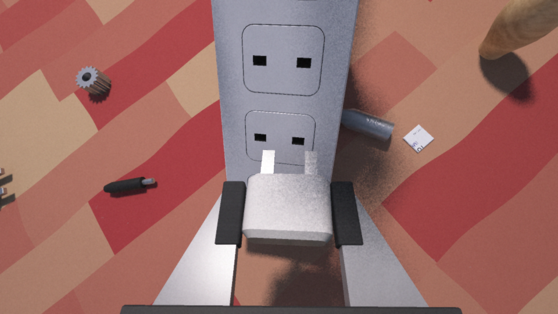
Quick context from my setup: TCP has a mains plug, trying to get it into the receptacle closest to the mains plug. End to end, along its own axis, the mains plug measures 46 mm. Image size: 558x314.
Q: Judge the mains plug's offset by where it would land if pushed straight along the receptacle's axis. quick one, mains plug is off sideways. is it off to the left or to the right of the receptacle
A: to the right

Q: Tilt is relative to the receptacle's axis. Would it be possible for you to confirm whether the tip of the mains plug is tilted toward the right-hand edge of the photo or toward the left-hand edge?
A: It is tilted toward the left-hand edge.

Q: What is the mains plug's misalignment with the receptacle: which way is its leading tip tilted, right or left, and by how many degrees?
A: Left, 14 degrees

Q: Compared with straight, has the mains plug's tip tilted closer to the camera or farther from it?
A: Closer to the camera.
